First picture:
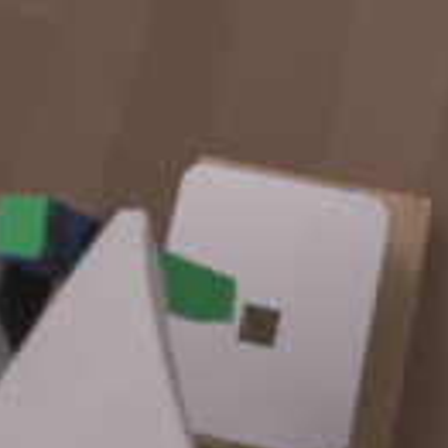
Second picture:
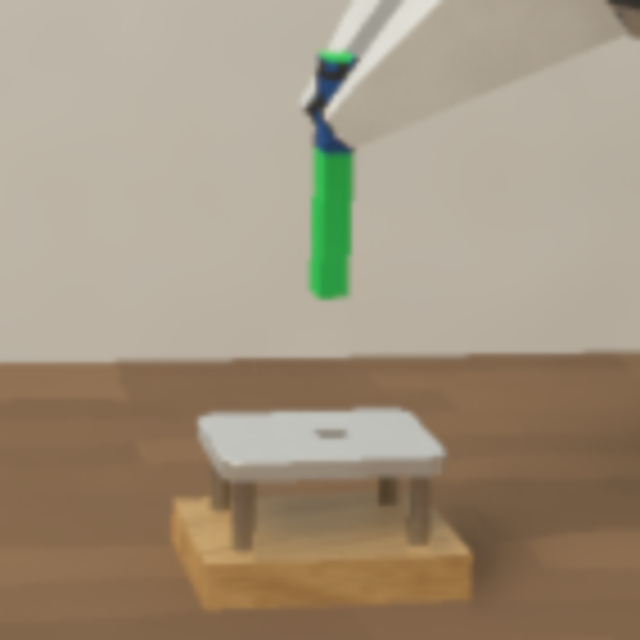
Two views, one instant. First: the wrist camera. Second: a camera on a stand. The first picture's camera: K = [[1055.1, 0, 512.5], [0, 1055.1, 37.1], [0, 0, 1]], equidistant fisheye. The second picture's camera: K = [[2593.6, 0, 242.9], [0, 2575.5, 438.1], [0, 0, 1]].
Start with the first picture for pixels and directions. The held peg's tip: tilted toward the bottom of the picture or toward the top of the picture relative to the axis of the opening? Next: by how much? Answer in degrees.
Down, 3°
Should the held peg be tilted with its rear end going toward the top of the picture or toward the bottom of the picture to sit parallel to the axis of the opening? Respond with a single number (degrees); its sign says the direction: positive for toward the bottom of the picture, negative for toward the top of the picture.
3
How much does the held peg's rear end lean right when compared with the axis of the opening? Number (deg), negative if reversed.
-8
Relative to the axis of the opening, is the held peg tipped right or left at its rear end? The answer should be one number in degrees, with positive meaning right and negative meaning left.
-8
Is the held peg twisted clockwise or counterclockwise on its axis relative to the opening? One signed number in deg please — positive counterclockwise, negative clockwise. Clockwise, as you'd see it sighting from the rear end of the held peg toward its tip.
10
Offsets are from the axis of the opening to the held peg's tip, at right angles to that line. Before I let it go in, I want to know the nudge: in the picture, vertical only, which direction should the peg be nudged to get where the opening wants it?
Down
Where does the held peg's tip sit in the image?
(214, 301)
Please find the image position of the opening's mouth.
(258, 325)
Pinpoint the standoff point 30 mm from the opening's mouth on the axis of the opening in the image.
(219, 313)
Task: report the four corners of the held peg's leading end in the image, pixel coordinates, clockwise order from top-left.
(195, 278), (236, 279), (233, 323), (193, 322)
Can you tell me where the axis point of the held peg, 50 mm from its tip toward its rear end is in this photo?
(54, 241)
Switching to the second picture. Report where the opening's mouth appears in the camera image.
(332, 433)
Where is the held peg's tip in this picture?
(328, 293)
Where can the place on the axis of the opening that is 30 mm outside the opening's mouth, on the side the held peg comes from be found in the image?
(335, 312)
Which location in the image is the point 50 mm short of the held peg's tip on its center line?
(336, 90)
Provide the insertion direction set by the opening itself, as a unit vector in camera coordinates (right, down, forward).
[-0.02, 0.96, 0.26]
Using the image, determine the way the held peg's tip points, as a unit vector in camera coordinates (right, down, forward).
[-0.02, 0.91, 0.41]
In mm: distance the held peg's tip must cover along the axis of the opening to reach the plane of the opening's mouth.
35 mm
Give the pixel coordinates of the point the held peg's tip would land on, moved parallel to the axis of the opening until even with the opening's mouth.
(325, 433)
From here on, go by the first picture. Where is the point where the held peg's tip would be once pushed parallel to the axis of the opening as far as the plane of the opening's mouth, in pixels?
(260, 316)
